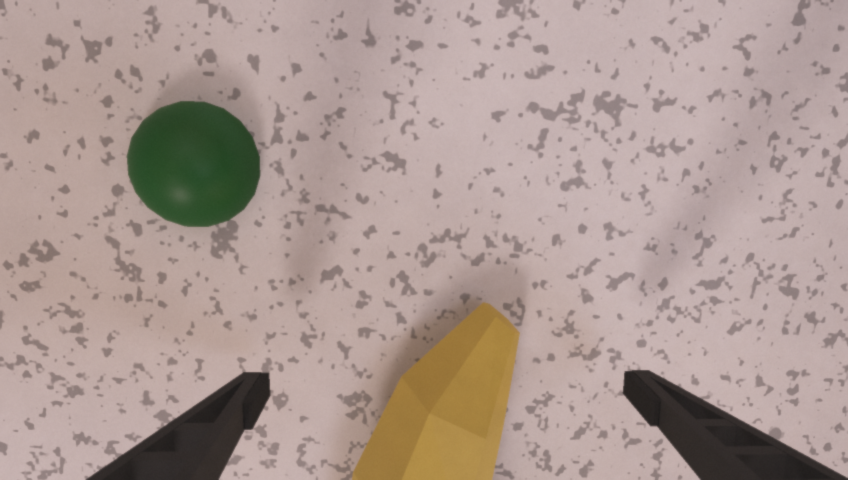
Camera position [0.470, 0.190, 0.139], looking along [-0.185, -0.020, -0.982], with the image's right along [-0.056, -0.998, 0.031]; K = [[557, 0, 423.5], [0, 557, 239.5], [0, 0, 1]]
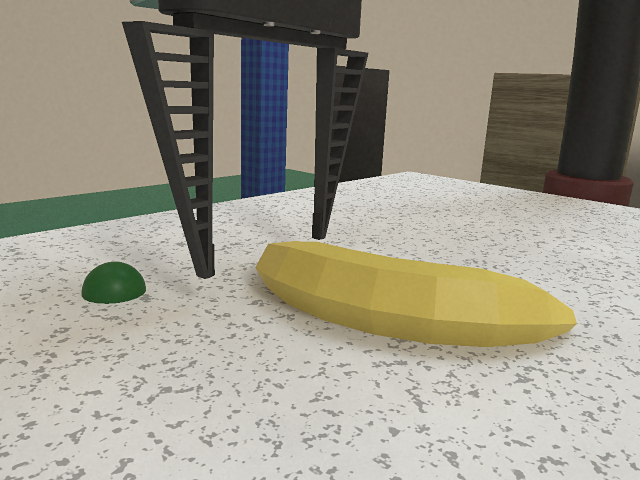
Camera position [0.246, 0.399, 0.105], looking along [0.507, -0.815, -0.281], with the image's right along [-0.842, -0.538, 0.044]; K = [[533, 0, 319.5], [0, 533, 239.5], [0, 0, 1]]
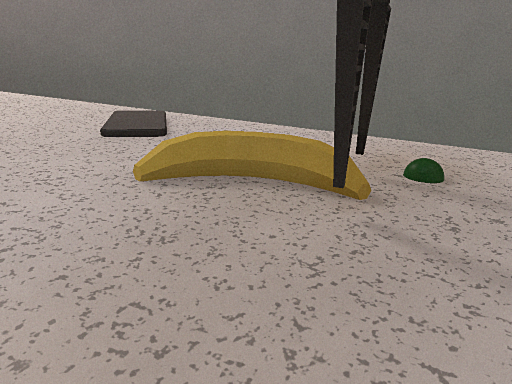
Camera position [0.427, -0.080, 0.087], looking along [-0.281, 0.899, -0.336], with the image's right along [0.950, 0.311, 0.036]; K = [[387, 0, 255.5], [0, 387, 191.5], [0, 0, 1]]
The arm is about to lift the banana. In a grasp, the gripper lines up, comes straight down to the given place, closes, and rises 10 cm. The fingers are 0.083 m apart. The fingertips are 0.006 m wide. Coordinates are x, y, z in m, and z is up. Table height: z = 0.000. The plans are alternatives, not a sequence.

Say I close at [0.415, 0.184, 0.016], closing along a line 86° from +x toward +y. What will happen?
It slips out of the fingers as they lift.

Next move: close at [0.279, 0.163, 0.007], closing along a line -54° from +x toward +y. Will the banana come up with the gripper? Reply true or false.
true

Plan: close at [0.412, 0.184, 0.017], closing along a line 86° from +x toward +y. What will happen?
It slips out of the fingers as they lift.

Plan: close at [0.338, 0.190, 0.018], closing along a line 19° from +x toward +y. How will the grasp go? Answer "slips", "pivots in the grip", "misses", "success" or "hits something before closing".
hits something before closing

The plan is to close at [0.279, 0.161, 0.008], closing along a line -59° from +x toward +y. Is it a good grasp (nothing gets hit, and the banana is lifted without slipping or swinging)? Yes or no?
Yes
